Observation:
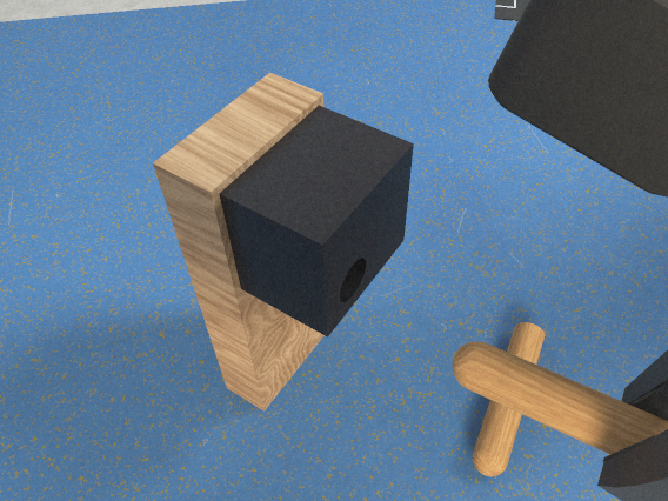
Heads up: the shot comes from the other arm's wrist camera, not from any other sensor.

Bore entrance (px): (353, 280)

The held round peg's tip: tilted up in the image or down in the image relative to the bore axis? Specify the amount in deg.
Down, 4°

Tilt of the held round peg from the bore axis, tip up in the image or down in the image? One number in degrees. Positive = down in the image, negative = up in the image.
4
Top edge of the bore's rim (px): (364, 258)

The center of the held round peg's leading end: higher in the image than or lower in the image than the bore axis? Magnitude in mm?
Lower, 6 mm
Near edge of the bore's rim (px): (345, 275)
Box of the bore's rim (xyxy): [339, 257, 366, 302]
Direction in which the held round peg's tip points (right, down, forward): [-0.88, -0.36, 0.30]
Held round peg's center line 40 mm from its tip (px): (605, 423)
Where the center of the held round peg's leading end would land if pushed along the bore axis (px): (345, 298)
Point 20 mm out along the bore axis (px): (415, 311)
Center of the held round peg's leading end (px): (454, 356)
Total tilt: 4°
